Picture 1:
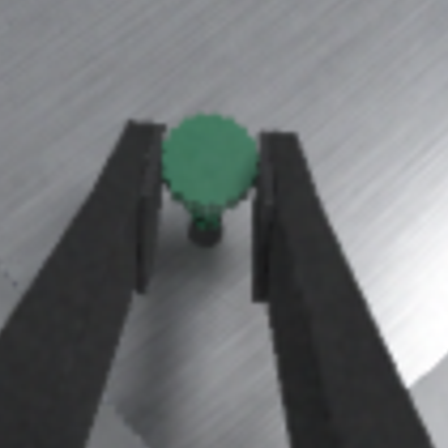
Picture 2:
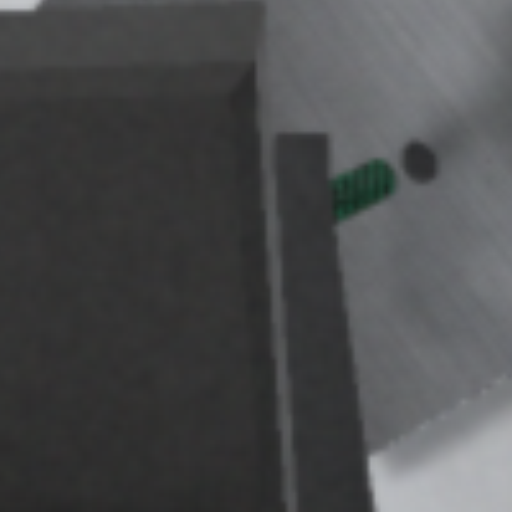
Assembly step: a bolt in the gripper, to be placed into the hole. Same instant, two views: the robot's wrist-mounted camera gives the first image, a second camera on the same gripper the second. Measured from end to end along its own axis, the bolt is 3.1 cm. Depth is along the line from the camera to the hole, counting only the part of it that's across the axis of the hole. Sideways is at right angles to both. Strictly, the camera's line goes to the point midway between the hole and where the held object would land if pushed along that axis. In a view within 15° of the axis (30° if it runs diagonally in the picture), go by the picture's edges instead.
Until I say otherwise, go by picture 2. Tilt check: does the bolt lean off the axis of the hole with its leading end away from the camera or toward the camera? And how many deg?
1° toward

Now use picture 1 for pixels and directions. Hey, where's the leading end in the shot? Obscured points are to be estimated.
(205, 214)

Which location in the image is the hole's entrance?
(205, 230)

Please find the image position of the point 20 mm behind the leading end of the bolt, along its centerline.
(208, 180)

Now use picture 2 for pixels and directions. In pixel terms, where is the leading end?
(382, 177)

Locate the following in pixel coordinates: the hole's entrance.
(419, 162)

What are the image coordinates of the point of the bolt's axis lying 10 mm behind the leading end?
(335, 201)

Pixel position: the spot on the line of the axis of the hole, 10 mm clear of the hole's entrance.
(376, 187)

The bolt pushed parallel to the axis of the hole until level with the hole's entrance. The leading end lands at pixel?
(411, 161)

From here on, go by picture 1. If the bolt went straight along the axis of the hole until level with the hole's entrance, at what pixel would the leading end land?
(206, 223)

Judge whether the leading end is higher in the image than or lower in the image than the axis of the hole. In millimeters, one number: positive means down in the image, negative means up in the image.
-1.3

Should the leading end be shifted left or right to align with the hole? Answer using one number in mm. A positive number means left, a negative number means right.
0.1

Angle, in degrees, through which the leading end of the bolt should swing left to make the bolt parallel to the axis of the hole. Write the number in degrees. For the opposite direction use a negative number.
-1
